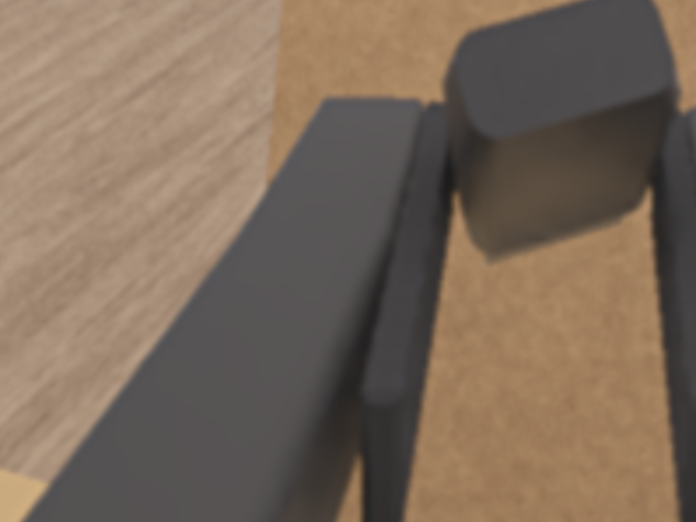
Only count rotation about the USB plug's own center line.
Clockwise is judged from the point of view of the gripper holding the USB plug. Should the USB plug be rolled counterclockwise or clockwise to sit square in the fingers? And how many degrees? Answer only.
clockwise, 18.6 degrees
